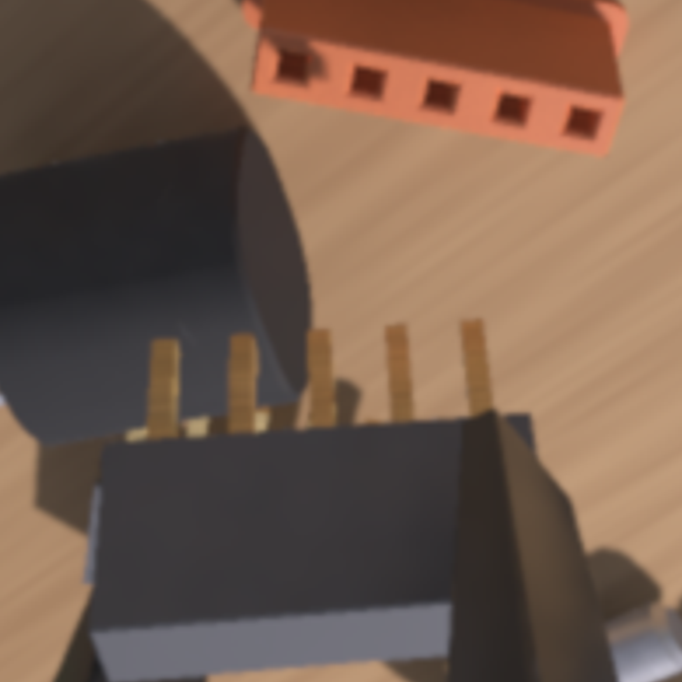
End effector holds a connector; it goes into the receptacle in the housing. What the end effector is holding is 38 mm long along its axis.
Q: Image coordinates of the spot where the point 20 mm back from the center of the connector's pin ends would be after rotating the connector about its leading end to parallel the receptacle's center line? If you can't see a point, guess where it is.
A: [311, 471]
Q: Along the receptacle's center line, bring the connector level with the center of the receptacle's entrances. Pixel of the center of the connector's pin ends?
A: [327, 219]
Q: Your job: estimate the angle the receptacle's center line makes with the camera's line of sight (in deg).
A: 32
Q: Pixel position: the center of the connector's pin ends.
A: [320, 337]
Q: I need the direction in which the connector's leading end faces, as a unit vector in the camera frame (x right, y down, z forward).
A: [-0.11, -0.76, 0.64]
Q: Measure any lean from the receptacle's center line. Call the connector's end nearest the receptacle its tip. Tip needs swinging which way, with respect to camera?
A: Away from the camera.
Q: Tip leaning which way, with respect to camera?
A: Toward the camera.
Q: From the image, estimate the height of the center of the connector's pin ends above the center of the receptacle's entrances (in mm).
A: 21.0
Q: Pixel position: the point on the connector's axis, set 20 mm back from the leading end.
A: [325, 486]
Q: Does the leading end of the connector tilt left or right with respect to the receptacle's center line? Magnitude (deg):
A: 4° left
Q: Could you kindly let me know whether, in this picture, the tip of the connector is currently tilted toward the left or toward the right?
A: The tip is tilted toward the left.
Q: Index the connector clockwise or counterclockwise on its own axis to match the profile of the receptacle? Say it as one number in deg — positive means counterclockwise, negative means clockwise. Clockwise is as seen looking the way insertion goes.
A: -14
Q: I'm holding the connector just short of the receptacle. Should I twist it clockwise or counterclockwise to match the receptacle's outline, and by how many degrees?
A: Clockwise, 14 degrees.
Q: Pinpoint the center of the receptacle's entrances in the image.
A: [439, 96]
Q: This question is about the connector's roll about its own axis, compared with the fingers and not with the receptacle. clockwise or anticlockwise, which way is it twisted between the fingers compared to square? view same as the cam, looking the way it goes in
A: clockwise
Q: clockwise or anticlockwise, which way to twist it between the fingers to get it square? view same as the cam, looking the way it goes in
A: anticlockwise
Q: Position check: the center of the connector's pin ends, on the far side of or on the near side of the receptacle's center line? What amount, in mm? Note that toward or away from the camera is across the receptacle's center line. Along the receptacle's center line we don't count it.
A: 16.8 mm to the far side
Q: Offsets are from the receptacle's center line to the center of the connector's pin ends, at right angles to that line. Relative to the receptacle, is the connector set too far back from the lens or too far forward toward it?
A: Too far back from the lens, 16.8 mm.
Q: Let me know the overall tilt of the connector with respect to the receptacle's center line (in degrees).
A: 7
